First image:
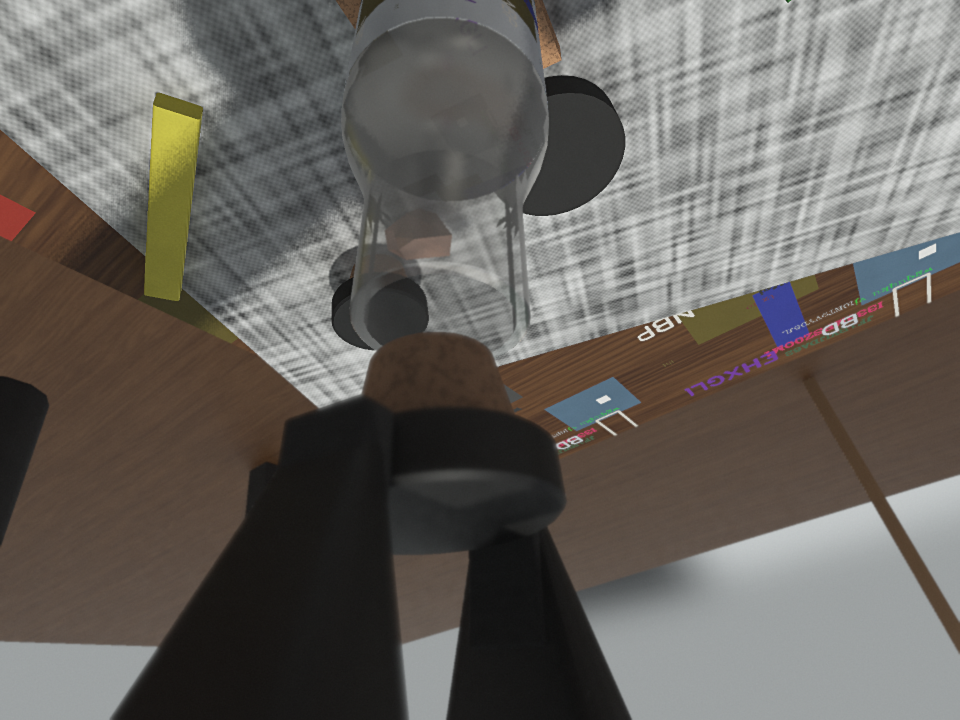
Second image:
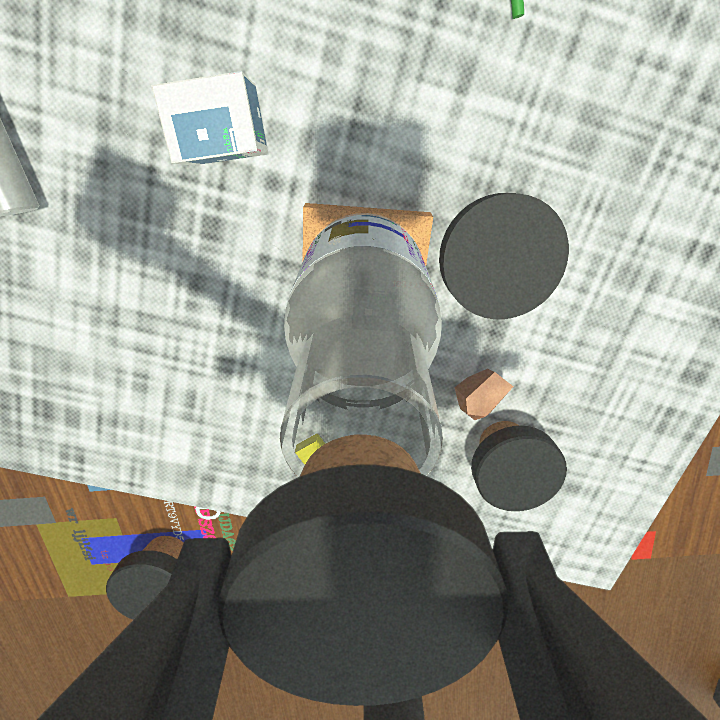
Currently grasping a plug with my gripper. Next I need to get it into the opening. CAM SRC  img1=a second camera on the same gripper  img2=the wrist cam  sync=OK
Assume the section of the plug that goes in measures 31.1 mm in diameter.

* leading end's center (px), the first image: (432, 368)
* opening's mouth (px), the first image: (440, 323)
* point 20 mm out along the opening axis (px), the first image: (438, 409)
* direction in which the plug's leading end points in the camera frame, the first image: [-0.09, -0.84, 0.53]
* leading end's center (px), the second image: (360, 483)
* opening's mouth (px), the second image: (361, 444)
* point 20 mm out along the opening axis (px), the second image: (360, 513)
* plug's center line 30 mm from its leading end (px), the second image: (363, 618)
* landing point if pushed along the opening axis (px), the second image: (360, 450)
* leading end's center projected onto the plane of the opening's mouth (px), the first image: (433, 325)
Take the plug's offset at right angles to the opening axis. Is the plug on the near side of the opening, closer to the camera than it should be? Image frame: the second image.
No
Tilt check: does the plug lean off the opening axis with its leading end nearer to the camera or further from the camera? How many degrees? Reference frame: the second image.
further, 4.3°
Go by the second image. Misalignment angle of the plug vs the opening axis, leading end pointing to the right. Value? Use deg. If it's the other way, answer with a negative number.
-1.6
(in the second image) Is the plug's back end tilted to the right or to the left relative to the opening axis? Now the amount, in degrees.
right, 1.6°
